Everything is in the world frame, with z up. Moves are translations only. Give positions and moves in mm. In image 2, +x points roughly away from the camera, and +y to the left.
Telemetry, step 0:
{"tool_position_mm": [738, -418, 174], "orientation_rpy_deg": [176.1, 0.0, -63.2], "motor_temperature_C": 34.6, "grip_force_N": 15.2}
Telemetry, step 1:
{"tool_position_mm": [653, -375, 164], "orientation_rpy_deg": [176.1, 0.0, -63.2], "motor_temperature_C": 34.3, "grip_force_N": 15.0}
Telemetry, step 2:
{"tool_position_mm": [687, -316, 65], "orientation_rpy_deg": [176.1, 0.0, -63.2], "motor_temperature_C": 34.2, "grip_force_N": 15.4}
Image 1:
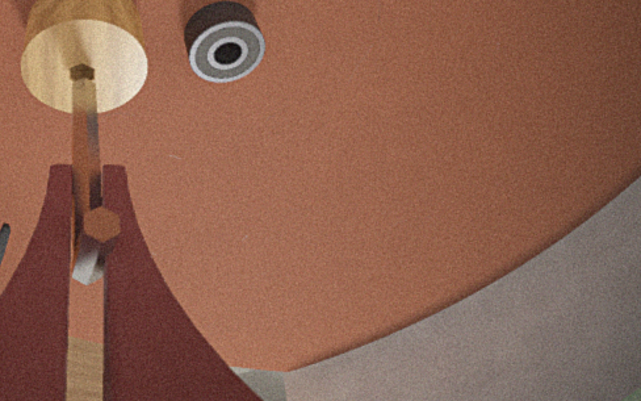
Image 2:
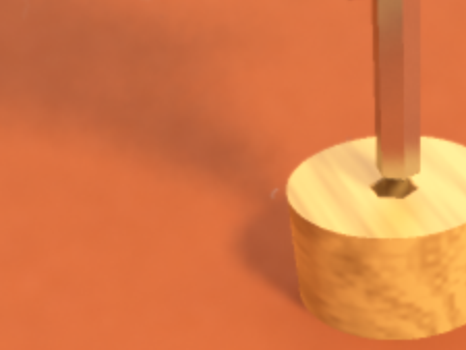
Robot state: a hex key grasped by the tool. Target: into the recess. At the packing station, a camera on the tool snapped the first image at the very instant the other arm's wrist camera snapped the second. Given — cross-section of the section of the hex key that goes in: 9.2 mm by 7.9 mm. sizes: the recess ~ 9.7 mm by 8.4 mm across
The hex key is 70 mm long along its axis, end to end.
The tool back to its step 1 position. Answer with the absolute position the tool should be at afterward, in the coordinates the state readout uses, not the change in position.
[653, -375, 164]
